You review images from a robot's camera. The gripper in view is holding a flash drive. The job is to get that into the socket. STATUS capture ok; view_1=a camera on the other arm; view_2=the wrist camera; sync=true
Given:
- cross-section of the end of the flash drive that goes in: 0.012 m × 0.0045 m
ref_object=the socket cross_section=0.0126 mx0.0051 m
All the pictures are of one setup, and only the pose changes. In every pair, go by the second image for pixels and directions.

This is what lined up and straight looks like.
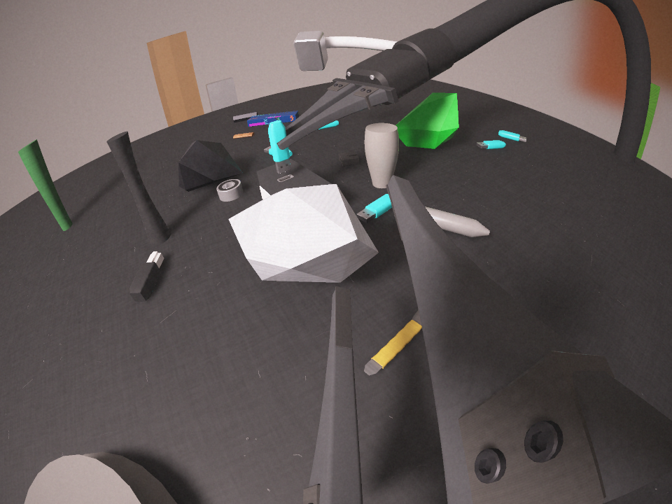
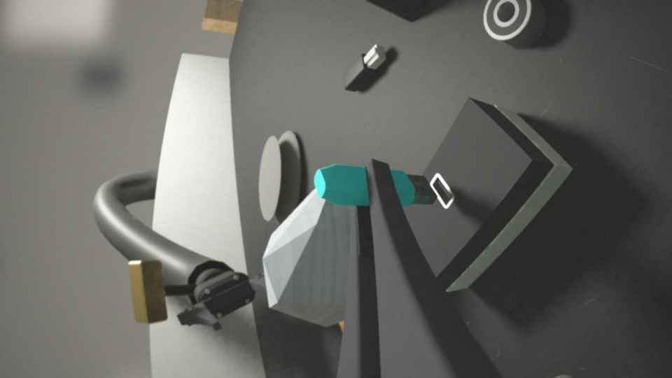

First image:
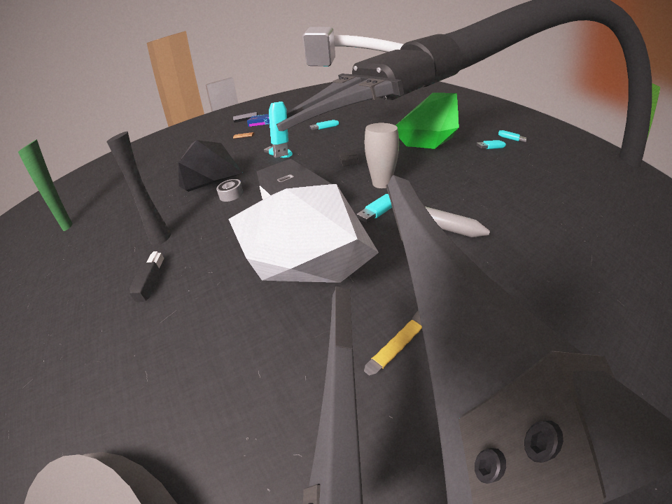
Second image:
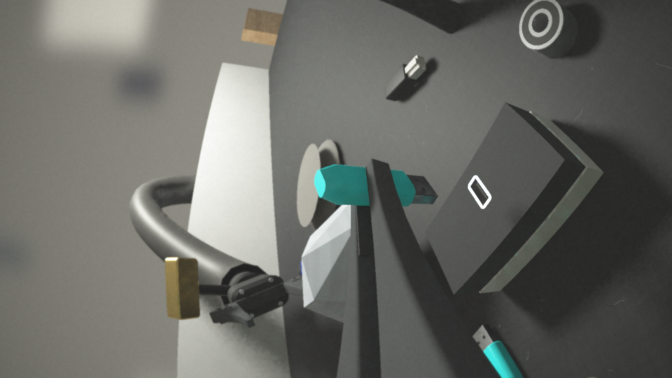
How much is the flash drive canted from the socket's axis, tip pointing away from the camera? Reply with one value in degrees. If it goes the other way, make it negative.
6.2
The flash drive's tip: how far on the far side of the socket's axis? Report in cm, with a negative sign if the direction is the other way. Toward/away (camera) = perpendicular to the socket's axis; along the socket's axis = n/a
0.38
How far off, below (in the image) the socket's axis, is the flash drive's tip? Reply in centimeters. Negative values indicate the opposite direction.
0.19
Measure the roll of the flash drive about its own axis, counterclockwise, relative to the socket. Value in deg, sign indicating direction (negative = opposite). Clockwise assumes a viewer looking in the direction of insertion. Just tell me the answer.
1.1
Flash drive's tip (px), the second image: (428, 190)
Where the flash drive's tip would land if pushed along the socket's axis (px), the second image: (472, 195)

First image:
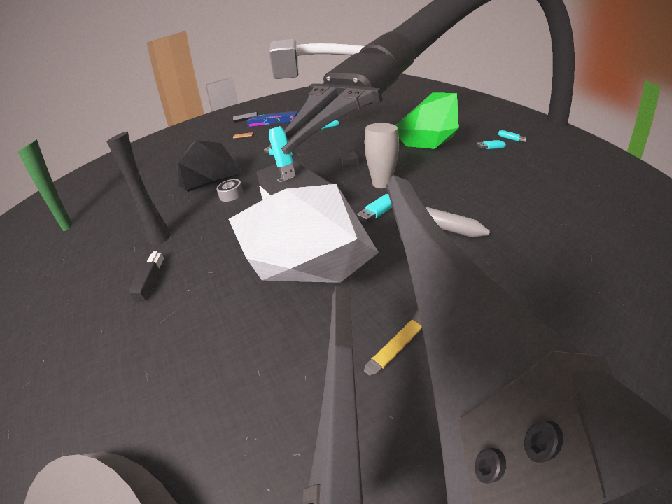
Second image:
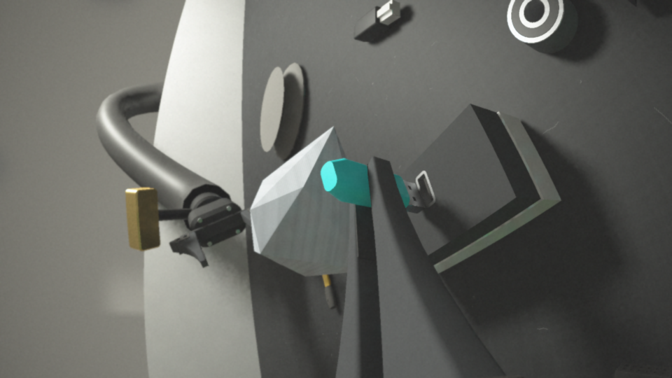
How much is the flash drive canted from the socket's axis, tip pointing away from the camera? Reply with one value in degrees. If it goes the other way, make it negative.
13.8
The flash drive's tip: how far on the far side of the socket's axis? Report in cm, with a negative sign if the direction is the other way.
0.32
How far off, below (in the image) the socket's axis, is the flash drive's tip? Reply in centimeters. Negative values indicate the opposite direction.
0.38
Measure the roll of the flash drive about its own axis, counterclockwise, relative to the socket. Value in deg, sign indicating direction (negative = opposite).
3.6
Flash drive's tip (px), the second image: (416, 198)
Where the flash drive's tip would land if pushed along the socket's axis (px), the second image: (419, 198)

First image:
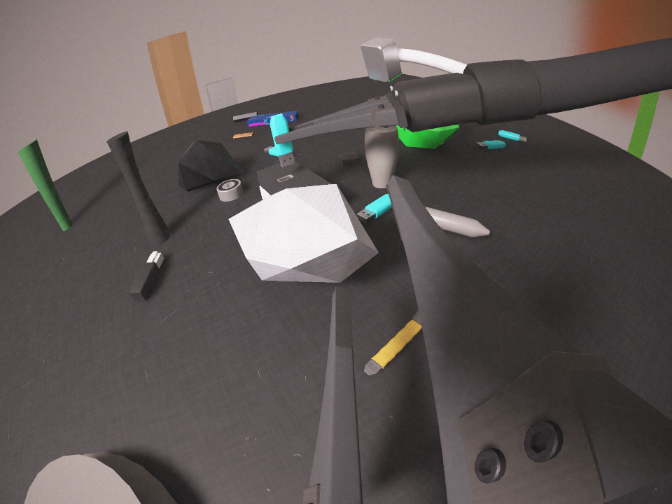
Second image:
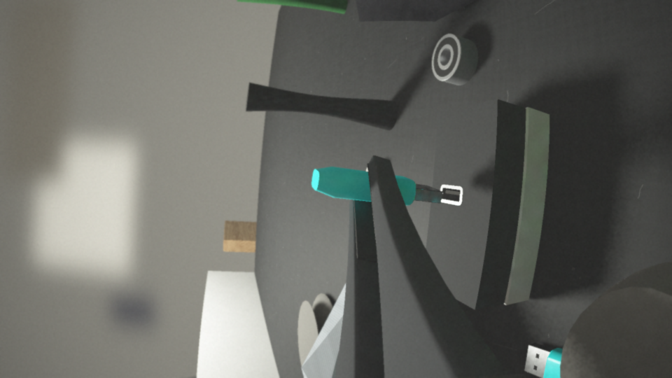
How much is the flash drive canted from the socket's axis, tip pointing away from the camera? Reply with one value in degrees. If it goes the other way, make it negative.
-1.8
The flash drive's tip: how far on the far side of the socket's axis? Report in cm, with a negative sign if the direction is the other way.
-0.48
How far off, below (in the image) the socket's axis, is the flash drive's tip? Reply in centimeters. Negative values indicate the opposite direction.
0.02
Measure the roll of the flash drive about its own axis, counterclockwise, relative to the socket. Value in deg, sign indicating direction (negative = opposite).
-7.7
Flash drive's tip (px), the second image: (434, 194)
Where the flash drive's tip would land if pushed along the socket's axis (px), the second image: (458, 195)
